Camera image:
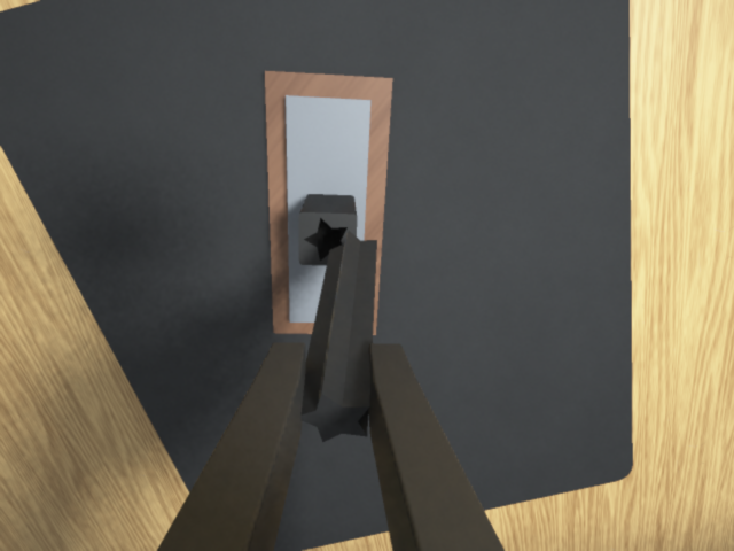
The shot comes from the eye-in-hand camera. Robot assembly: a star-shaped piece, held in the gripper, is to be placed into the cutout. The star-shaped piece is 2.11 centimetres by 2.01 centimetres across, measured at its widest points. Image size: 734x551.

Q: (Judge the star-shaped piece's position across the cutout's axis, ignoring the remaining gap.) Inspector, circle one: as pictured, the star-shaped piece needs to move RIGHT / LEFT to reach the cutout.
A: Left
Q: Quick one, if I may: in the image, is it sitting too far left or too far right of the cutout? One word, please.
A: right
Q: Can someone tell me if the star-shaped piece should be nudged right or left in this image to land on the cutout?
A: It should be nudged left.
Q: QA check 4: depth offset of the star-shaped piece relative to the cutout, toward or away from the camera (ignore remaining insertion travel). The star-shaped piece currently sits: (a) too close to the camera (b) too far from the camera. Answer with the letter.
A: a
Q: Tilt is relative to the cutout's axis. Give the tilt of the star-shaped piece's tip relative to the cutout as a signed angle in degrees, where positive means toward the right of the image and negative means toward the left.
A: +5°
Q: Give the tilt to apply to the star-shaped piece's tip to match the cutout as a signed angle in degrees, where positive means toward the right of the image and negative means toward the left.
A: -5°
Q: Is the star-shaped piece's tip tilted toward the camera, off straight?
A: Yes.
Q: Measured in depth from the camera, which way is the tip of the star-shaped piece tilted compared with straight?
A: Toward the camera
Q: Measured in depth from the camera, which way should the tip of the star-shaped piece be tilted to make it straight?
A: Away from the camera
